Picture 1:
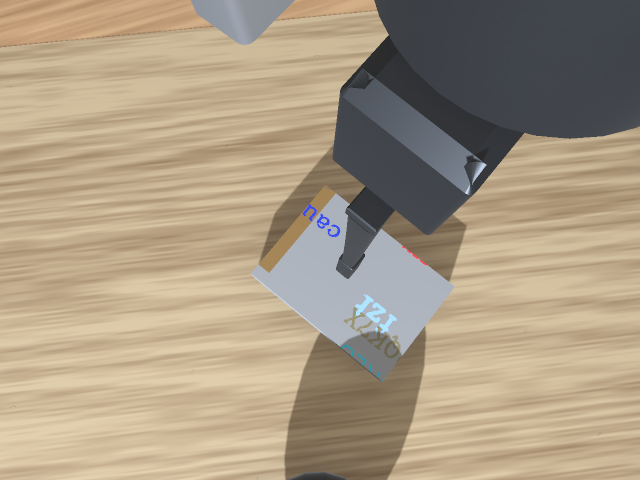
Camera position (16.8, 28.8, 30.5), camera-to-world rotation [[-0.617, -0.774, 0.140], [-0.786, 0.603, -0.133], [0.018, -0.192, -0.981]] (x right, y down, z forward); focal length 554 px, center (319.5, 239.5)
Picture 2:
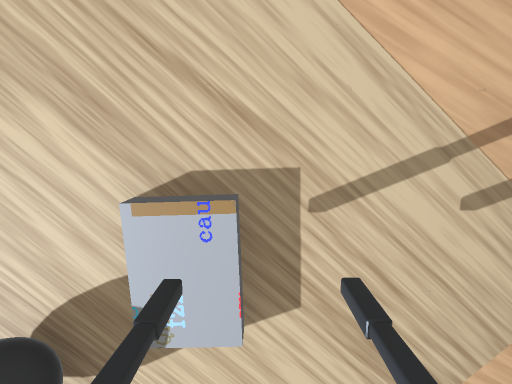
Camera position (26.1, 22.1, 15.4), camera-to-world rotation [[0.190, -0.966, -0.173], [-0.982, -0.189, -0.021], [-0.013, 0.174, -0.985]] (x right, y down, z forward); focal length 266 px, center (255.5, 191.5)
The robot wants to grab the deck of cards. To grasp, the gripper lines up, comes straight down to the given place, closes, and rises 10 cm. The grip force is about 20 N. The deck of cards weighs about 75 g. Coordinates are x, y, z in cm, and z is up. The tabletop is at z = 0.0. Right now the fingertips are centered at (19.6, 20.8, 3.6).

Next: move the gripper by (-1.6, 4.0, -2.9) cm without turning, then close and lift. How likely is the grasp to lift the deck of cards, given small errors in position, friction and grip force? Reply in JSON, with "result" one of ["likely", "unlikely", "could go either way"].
{"result": "likely"}

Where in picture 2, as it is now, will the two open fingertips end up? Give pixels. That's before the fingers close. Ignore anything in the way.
(127, 273) and (254, 272)

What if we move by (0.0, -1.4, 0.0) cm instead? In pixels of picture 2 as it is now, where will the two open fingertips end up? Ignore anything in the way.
(210, 291) and (368, 290)

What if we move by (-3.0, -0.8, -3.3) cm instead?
(202, 304) and (324, 303)

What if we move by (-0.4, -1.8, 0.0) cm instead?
(217, 300) and (374, 299)
